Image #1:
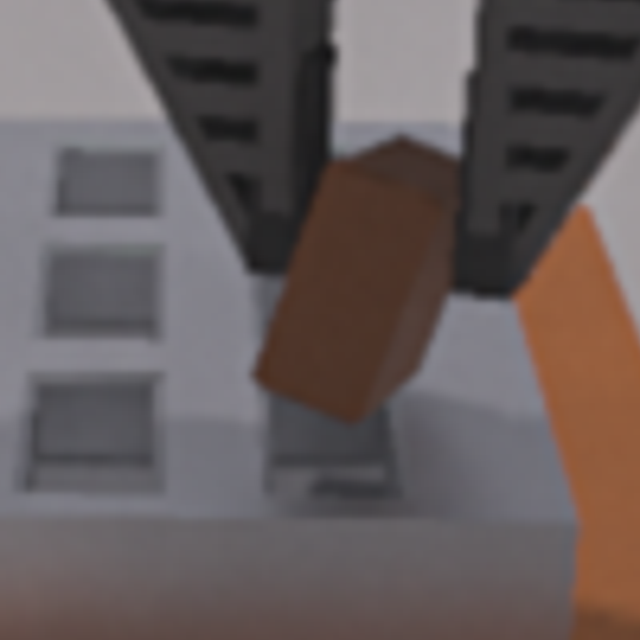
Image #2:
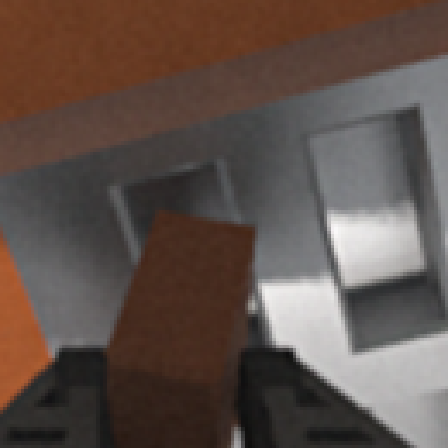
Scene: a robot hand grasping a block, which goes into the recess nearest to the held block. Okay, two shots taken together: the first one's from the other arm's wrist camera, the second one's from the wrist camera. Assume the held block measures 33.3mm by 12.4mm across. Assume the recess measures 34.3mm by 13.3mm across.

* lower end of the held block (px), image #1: (334, 382)
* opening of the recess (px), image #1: (333, 432)
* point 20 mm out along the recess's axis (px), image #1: (339, 254)
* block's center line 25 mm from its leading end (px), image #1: (419, 164)
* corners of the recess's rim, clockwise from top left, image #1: (266, 376), (385, 377), (405, 493), (275, 492)
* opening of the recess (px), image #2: (199, 283)
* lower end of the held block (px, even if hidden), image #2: (203, 307)
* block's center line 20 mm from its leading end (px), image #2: (170, 430)
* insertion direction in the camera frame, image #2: [0.00, -0.39, 0.92]
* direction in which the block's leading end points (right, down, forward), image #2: [0.28, -0.54, 0.79]
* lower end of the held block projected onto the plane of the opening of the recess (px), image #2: (199, 283)
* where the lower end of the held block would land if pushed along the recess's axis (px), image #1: (333, 432)
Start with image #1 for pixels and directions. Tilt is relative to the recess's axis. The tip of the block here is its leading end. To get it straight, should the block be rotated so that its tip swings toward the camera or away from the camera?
Away from the camera
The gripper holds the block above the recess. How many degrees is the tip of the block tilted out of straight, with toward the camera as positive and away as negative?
+7°
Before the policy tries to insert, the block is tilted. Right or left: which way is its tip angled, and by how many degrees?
Left, 19 degrees
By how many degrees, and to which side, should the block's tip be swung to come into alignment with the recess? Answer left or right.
19 degrees, right
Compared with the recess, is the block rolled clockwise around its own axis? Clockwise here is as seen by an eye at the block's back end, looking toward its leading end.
yes
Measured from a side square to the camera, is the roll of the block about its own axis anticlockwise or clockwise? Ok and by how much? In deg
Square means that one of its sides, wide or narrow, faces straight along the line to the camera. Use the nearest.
clockwise, 8°
